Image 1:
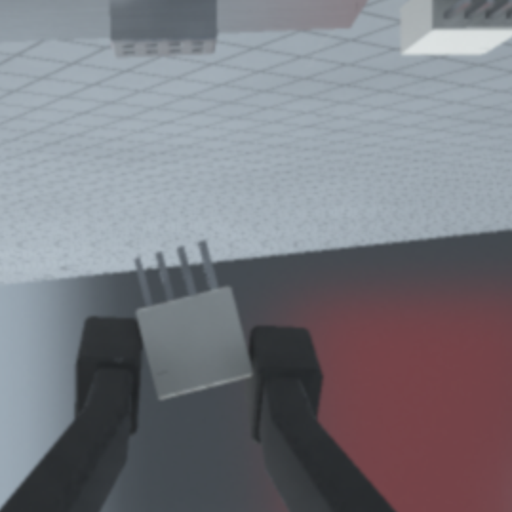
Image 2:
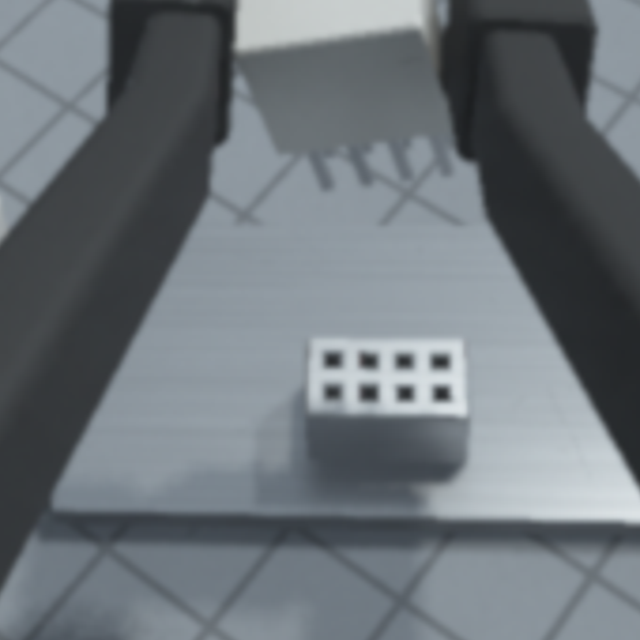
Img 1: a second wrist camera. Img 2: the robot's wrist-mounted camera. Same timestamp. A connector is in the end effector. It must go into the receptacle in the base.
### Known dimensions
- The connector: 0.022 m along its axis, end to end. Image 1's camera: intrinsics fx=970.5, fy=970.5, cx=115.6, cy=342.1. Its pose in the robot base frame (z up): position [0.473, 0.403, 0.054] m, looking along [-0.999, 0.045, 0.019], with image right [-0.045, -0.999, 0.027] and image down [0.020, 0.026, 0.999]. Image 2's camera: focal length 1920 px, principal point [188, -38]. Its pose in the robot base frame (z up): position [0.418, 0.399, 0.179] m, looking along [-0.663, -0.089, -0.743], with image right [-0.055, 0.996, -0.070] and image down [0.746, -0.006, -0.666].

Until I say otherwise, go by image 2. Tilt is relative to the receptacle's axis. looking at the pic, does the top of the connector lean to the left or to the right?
left
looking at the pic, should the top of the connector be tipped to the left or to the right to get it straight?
right
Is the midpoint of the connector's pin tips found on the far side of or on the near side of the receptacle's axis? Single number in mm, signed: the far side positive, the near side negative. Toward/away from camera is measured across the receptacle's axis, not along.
+3.6
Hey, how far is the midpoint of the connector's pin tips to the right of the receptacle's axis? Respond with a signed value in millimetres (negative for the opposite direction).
-0.2
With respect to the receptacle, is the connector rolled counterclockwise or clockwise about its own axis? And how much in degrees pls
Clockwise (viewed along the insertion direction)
0 degrees
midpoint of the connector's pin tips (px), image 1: [169, 250]
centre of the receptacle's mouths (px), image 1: [163, 48]
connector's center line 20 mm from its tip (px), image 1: [201, 373]
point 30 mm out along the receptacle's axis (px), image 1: [168, 245]
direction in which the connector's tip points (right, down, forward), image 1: [-0.25, -0.97, -0.01]
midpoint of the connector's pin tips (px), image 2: [387, 162]
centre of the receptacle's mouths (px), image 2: [386, 376]
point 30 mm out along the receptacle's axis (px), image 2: [389, 200]
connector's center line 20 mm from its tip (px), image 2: [332, 17]
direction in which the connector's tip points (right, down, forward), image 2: [0.29, 0.65, 0.70]
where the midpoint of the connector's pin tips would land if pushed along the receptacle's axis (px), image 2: [385, 343]
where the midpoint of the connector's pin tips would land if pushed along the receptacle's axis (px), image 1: [164, 55]
